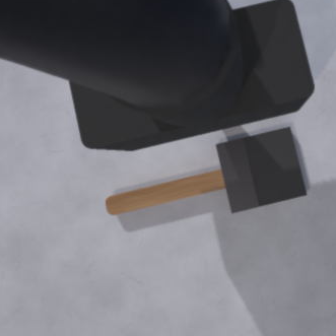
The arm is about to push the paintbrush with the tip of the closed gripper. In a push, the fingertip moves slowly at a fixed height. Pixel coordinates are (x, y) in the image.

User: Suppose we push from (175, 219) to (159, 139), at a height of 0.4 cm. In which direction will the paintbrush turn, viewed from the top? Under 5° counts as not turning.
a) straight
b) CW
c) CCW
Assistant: b
